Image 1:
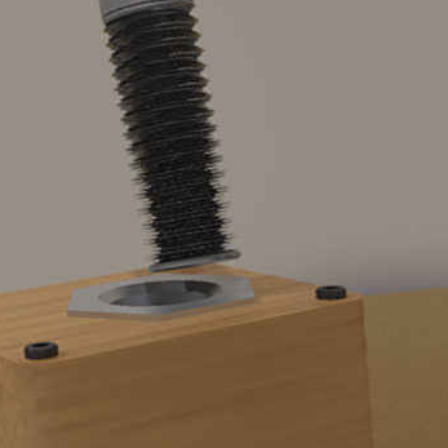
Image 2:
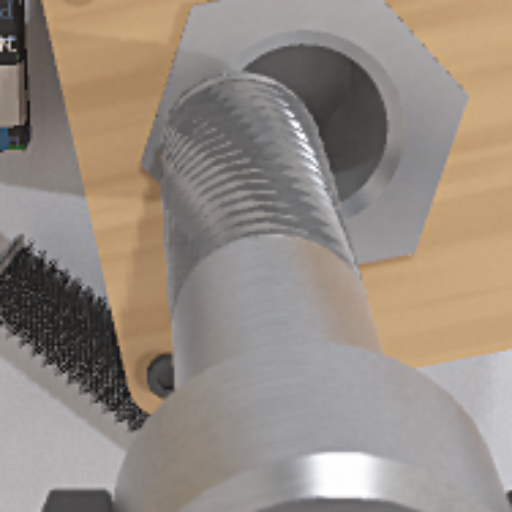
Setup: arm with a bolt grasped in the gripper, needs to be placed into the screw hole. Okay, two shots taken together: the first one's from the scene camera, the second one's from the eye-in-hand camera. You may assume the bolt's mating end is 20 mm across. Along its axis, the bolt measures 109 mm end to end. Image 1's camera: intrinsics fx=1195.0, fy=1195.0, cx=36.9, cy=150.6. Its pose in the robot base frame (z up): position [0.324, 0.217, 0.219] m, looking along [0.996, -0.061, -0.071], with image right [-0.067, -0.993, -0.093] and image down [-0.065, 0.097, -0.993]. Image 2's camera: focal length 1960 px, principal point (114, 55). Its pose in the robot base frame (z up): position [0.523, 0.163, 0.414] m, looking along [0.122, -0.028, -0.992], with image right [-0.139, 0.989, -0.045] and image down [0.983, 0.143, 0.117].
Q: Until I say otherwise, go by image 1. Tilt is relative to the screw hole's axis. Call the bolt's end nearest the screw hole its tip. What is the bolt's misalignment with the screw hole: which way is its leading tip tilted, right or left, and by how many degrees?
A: Right, 5.5 degrees

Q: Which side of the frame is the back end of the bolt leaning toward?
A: Left

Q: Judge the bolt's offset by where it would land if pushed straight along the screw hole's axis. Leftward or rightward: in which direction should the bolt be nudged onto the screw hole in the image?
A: Leftward

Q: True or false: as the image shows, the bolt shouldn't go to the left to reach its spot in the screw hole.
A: False

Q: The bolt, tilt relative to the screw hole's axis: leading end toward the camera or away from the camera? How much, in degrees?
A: 8.9° toward

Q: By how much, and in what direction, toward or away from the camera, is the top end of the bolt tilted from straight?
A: 8.9° away from the camera

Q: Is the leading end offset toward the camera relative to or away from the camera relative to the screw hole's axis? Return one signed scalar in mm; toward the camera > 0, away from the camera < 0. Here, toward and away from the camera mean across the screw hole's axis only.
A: -3.7

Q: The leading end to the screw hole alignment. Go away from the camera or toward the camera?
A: toward
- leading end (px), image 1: (194, 265)
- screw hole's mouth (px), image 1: (159, 292)
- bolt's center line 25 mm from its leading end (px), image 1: (172, 144)
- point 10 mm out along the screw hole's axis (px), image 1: (155, 243)
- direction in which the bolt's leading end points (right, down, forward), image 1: [0.17, 0.98, -0.09]
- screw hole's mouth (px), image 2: (303, 130)
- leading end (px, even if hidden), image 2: (238, 145)
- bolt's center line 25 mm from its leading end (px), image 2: (252, 221)
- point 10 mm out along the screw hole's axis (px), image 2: (308, 143)
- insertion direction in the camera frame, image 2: [0.04, -0.12, 0.99]
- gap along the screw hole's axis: 4.3 mm
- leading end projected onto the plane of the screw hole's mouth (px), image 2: (237, 140)
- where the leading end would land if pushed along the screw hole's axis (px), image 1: (196, 286)

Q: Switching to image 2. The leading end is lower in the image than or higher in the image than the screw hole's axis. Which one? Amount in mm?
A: 1.3 mm lower
